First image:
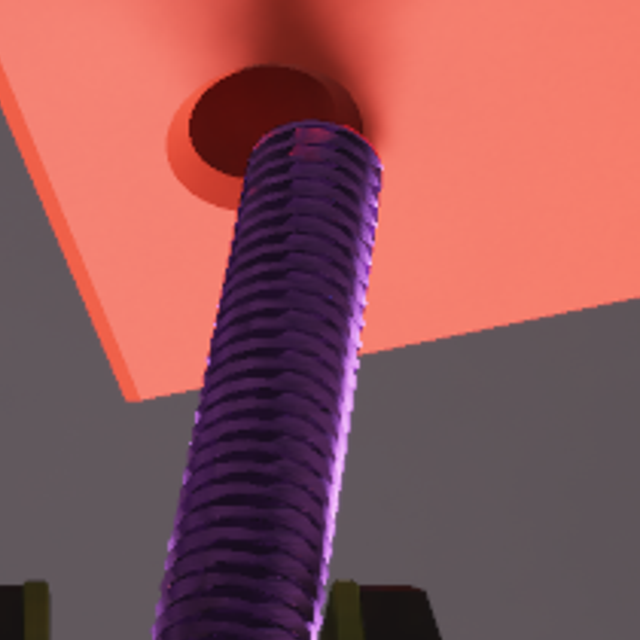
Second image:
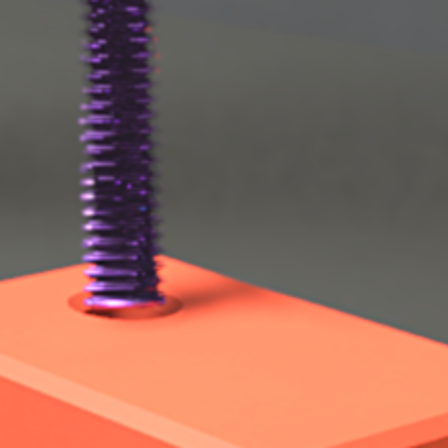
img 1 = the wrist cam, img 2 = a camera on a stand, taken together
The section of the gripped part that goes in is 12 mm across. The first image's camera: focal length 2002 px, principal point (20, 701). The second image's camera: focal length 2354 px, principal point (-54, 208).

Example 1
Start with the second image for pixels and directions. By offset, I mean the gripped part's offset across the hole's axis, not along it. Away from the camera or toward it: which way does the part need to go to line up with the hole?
away

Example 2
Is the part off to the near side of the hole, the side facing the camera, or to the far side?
near

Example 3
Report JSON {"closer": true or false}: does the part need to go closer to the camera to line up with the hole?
{"closer": false}

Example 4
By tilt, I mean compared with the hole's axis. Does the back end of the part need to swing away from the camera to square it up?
No

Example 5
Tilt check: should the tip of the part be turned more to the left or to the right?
left
